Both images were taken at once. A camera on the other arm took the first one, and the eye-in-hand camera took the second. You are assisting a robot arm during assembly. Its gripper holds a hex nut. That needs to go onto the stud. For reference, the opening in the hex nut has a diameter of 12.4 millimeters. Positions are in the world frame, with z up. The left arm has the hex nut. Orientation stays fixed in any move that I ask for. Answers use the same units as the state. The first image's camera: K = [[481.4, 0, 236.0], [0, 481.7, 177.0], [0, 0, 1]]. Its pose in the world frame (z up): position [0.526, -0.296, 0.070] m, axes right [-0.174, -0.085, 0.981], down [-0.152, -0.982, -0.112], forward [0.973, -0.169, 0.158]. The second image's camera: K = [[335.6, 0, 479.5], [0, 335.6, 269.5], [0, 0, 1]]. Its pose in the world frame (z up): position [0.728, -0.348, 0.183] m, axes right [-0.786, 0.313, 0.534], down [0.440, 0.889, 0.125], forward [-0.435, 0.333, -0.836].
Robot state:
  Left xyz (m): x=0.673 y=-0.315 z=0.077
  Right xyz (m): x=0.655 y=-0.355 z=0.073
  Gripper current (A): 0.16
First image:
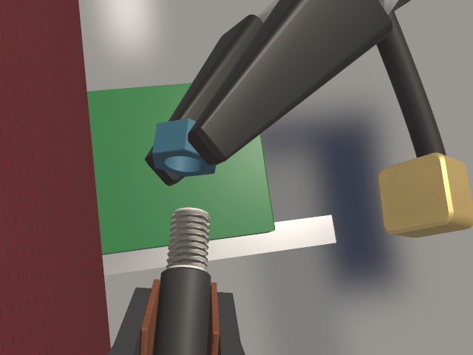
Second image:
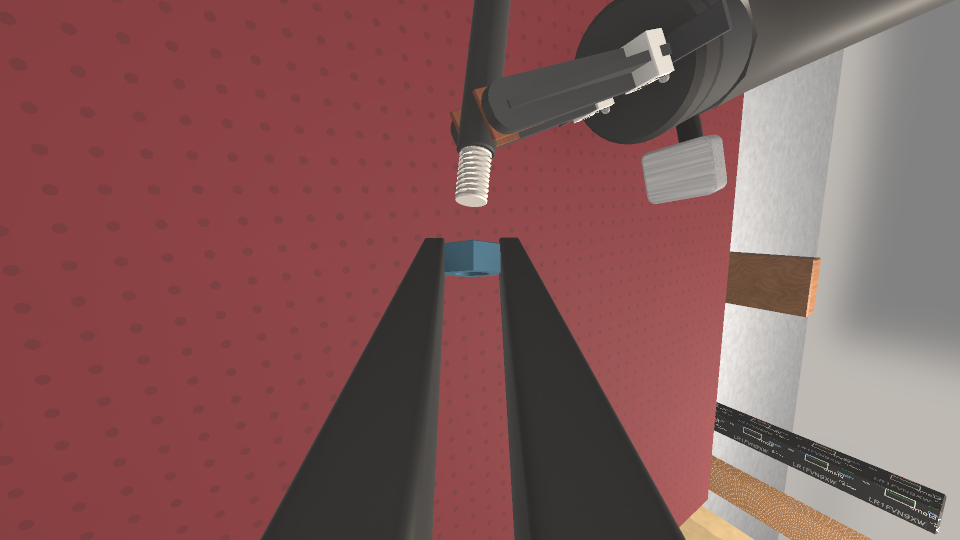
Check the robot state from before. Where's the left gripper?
x=0.673 y=-0.315 z=0.077
